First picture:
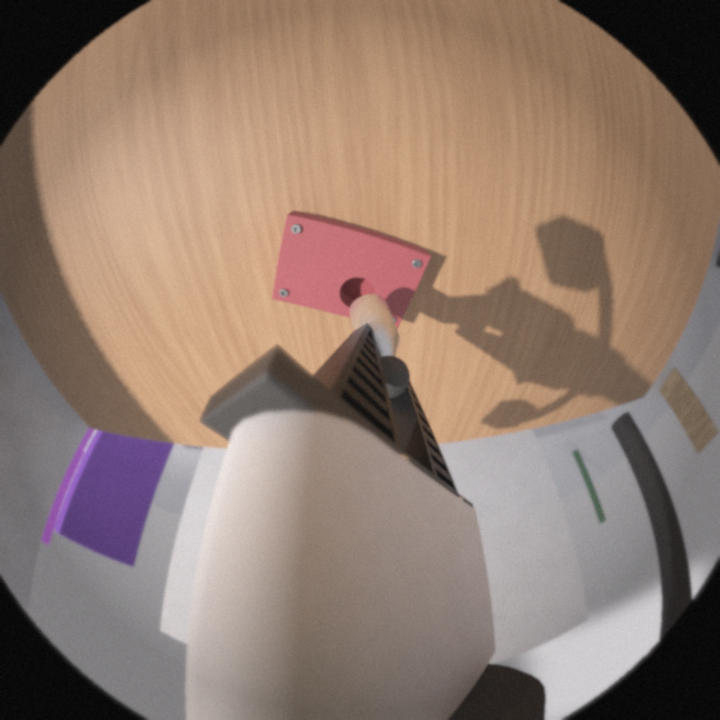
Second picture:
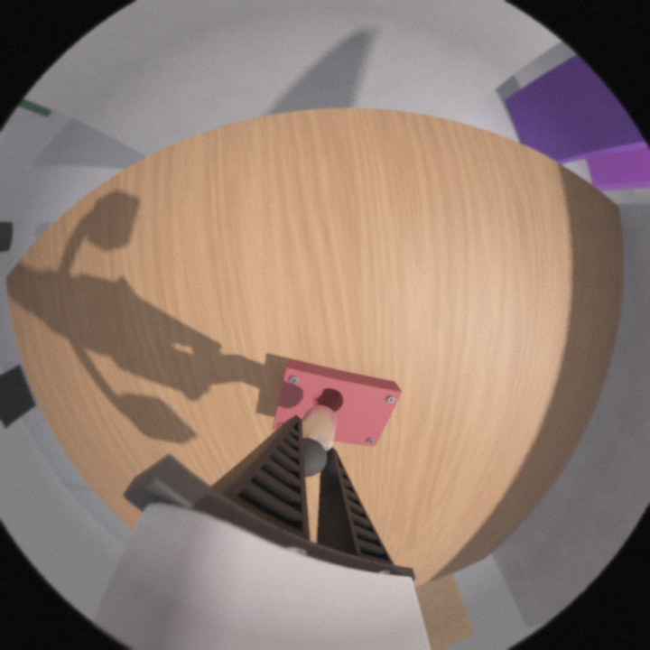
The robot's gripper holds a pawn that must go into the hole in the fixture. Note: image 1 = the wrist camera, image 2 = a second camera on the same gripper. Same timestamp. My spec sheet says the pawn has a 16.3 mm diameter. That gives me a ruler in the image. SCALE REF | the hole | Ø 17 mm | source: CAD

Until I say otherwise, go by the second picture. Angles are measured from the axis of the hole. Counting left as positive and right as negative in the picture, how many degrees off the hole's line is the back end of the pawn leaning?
9°
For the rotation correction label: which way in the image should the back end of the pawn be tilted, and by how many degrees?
Right, 9°
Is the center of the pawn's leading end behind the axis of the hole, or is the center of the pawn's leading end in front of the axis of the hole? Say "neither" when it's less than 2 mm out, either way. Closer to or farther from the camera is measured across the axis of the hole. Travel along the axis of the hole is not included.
neither
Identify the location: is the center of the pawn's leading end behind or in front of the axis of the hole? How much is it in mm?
behind, 0.5 mm
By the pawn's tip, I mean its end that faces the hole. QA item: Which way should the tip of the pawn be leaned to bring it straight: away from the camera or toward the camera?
The tip should be leaned 15° toward the camera.
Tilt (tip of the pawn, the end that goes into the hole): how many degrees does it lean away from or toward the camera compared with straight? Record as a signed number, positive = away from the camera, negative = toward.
15°
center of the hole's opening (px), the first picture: (357, 293)
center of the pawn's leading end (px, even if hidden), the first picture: (368, 308)
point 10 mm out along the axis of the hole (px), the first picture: (357, 303)
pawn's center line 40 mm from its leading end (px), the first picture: (392, 390)
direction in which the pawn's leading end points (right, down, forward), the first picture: [-0.17, -0.81, 0.57]
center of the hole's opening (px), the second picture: (328, 401)
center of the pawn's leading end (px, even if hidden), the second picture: (320, 420)
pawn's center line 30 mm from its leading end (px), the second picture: (308, 451)
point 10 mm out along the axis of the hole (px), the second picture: (329, 411)
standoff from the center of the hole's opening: 15.8 mm
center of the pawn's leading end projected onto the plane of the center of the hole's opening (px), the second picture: (319, 402)
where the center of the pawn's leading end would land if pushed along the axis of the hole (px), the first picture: (366, 292)
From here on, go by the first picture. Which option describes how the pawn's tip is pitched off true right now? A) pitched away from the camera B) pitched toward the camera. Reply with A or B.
B
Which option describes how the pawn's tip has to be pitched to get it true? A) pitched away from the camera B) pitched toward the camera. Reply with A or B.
A
